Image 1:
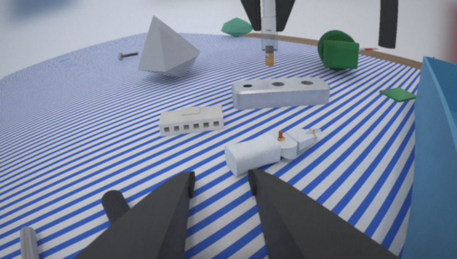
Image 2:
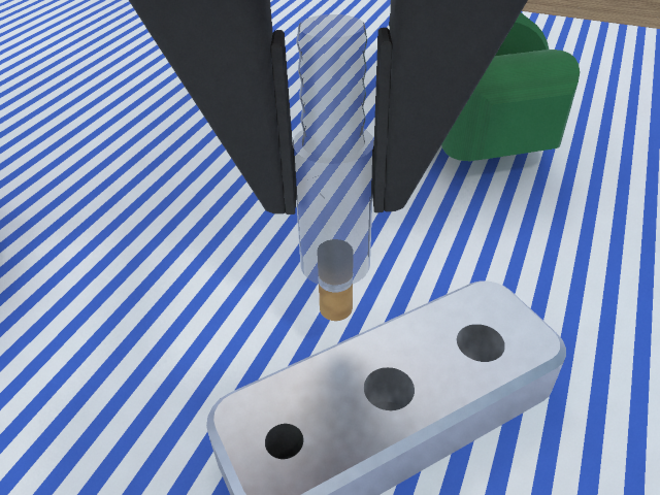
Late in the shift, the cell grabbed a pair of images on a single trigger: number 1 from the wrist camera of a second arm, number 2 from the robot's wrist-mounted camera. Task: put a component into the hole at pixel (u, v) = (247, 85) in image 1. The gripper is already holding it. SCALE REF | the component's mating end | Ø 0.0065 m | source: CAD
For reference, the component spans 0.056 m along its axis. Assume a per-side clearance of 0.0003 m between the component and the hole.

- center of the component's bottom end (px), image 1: (269, 65)
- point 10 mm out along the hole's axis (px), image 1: (247, 72)
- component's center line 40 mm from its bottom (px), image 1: (269, 13)
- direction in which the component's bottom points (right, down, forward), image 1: [0.04, 0.89, 0.46]
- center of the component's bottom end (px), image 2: (336, 309)
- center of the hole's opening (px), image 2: (284, 440)
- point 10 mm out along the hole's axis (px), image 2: (279, 410)
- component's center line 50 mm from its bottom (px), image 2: (332, 65)
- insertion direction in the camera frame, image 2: [0.02, 0.74, 0.67]
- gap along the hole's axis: 11 mm
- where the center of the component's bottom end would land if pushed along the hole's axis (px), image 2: (336, 343)
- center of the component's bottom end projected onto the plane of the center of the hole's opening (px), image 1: (269, 78)

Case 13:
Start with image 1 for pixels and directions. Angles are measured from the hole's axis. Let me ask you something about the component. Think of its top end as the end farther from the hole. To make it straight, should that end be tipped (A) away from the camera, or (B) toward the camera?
B

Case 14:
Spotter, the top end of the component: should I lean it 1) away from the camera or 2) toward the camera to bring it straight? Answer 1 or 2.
2

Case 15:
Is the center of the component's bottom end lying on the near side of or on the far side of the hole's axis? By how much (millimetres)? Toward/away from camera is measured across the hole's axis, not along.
far side, 17 mm

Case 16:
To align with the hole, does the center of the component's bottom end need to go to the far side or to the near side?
near side

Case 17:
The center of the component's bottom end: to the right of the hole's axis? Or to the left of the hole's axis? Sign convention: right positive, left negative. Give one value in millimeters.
+17

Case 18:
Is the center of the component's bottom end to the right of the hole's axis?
yes

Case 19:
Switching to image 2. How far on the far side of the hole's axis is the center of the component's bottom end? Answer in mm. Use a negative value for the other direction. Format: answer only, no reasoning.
+21

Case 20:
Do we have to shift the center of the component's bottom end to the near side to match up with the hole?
yes

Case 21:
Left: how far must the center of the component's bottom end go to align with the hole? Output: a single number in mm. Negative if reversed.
+12
